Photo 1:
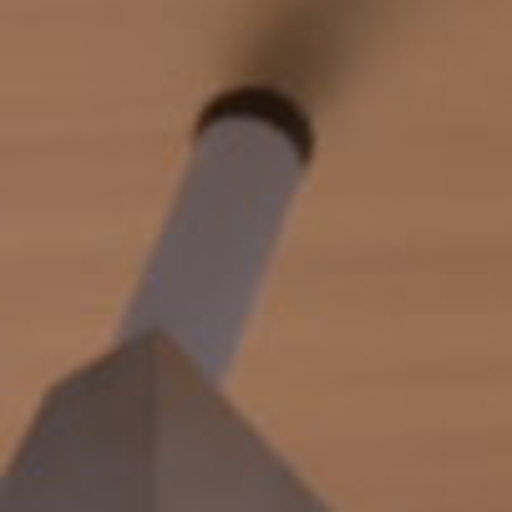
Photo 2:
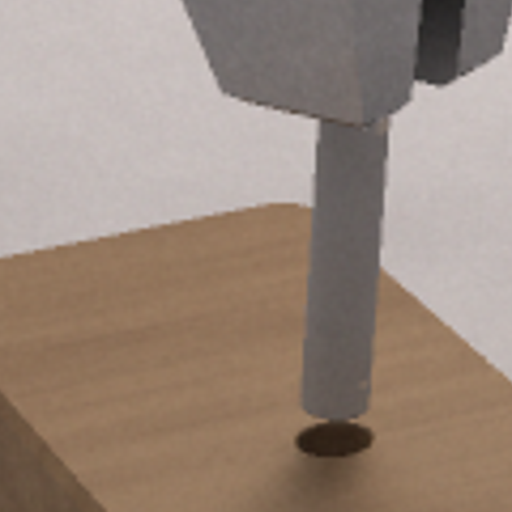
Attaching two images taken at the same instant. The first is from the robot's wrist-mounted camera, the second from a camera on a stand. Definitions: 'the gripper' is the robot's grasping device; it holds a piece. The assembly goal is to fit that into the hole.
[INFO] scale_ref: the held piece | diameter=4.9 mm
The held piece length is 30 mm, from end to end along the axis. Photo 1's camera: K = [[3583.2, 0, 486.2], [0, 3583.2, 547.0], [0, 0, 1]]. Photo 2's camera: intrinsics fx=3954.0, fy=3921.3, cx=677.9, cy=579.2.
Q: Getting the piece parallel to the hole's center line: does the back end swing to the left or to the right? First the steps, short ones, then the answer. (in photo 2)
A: Tip at (334,409)
10 mm back along its center line: (343,276)
If it were straight, that would be at (327,281)
The difference has a component of 15.7 px to the right
At about 14.4 px/mm, that's 15.7 / 14.4 = 1.1 mm
Its back end leans asin(1.1 / 10) = 6° that way, so its tip points to the left
Answer: left

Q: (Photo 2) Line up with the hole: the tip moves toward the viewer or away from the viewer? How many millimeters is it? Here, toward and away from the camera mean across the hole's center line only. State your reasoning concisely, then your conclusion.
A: Photo 2: tip at (334,409), hole at (334,439)
Photo 1: tip at (248,160), hole at (254,140)
Let g be the gap along the axis, d the offset away from photo 2's camera, and s the offset to the right in photo 2
s ≈ 0.1 mm
In photo 2 it looks 2.1 mm out along the axis: 0.9 g + 0.45 d = 2.1
In photo 1 it looks 0.9 mm out along the axis: 0.53 g + 0.84 d - 0.07 s = 0.9
Solving: g = 2.6 mm, d = -0.6 mm
Answer: away, 0.6 mm

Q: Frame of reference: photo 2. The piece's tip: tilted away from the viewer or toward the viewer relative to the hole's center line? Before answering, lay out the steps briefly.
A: If it were straight, the piece would be seen about 64° from end-on
It's seen about 70° from end-on
Its back end leans 70 - 64 = 6° away from the viewer, so its tip points toward the viewer
Answer: toward
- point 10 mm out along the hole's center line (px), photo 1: (230,262)
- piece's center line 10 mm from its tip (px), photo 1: (195,295)
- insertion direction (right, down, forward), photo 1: [0.05, -0.62, 0.79]
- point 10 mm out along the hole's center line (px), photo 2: (327,312)
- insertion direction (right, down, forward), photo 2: [0.00, 0.88, 0.48]
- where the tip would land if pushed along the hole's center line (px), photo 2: (335,442)
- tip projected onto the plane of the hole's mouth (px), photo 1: (254,129)
